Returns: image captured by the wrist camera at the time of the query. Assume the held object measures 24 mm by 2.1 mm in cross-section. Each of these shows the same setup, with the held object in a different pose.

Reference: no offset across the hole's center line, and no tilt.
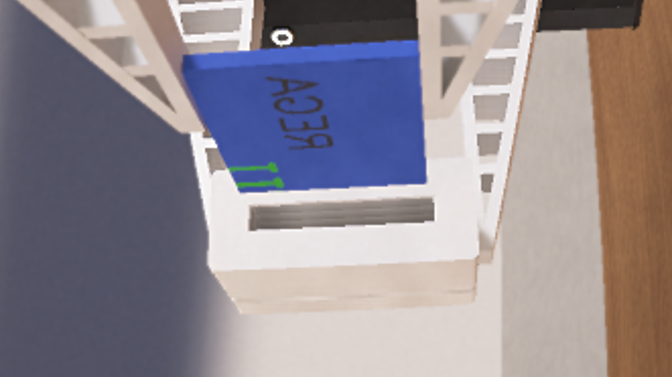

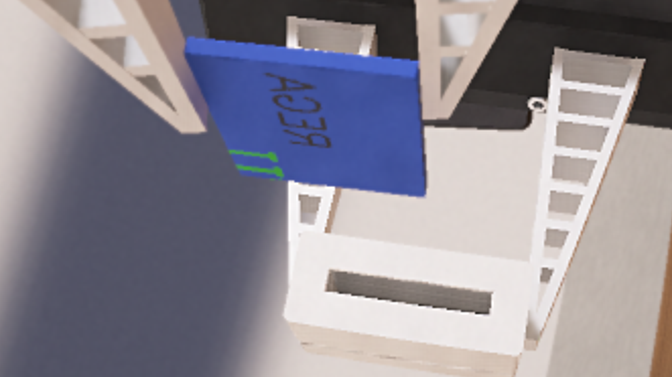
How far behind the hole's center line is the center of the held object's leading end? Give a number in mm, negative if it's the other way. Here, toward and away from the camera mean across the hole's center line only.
7.6

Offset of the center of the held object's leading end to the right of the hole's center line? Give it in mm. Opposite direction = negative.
-6.9

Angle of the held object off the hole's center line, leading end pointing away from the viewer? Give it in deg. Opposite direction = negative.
0

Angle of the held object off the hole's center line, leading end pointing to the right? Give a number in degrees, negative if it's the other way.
0

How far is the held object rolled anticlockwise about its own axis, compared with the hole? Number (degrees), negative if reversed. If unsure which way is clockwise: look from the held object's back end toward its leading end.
1

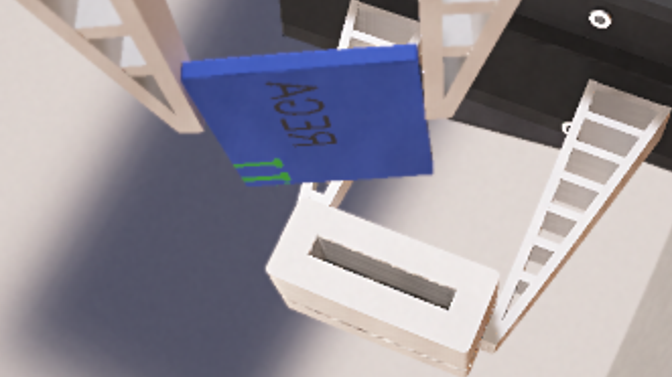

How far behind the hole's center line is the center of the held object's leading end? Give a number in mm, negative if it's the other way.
0.6

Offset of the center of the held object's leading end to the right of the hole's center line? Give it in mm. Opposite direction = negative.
-2.1

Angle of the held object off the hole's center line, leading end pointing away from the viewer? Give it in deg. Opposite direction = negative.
2

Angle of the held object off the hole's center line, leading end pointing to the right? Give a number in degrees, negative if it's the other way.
2

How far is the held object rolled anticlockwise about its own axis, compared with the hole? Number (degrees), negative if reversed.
25
